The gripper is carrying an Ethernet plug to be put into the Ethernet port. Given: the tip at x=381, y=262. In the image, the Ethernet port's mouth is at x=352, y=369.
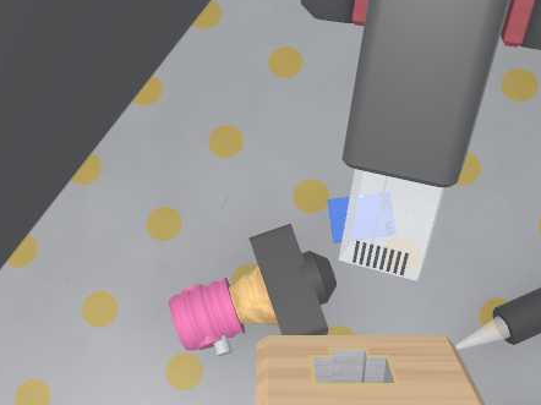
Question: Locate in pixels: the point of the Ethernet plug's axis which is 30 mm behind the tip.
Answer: x=431, y=44
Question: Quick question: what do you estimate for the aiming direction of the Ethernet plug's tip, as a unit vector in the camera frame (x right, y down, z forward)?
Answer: [-0.09, 0.85, 0.53]
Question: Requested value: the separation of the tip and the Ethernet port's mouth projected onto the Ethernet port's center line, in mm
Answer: 18.8 mm
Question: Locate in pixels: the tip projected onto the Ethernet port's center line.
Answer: x=361, y=264
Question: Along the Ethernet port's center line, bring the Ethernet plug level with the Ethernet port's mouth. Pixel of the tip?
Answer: x=370, y=367
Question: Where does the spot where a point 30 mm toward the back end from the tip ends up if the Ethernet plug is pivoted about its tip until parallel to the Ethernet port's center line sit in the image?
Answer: x=404, y=41
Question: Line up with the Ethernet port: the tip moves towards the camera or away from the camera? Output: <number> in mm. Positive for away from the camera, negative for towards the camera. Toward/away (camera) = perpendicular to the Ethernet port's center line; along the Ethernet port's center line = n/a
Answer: -1.4
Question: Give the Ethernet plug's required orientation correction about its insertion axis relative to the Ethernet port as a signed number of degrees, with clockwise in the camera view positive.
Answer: -21.8°
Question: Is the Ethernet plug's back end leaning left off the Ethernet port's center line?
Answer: no
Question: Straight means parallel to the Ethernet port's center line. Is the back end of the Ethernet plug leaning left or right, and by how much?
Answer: Right, 6.0°
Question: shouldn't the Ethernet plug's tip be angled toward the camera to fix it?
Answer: yes
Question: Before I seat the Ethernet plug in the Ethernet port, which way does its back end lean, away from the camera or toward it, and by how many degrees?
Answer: Toward the camera, by 2.4 degrees.
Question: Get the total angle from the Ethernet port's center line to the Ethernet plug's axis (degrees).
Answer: 6.5 degrees
